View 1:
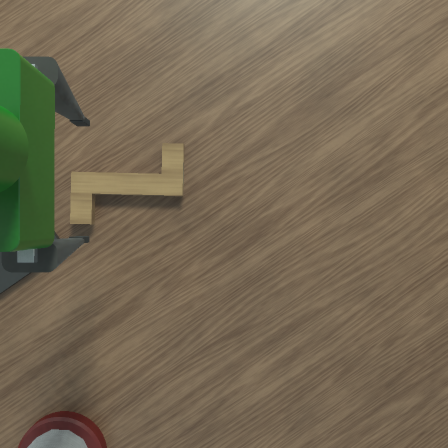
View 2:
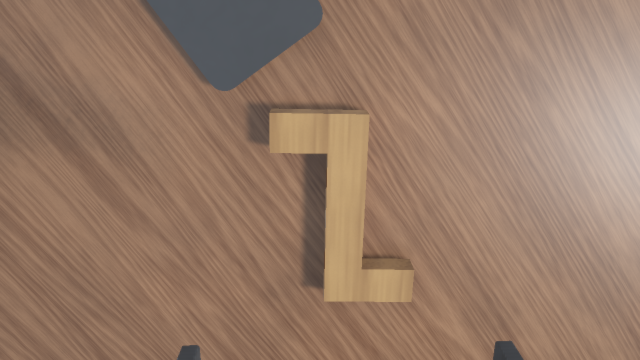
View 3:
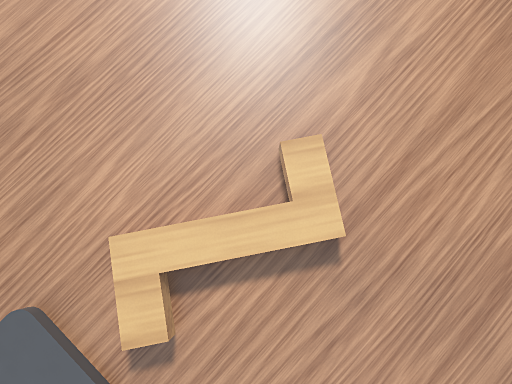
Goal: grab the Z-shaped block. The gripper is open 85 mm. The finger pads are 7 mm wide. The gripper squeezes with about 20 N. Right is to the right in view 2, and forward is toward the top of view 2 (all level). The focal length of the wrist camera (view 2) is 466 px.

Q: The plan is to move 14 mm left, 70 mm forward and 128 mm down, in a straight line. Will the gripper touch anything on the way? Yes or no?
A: No
